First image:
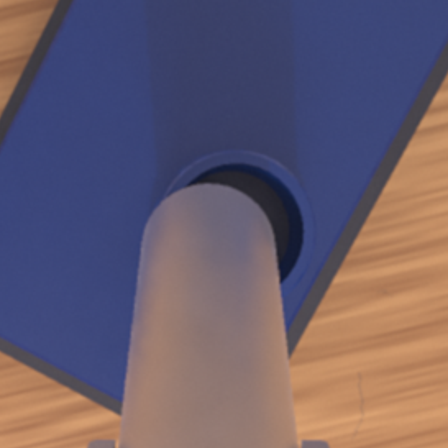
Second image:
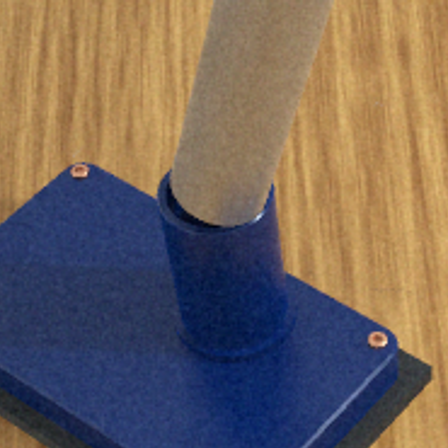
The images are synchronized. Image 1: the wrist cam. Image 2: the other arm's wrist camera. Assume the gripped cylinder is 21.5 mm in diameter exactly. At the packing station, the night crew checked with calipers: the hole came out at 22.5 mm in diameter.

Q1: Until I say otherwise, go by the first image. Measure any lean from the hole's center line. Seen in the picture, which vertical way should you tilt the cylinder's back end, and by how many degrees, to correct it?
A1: Up, 19°
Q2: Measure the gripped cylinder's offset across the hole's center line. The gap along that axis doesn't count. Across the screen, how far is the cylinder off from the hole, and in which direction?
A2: 5 mm to the left
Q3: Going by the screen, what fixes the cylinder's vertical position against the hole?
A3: Bring it higher
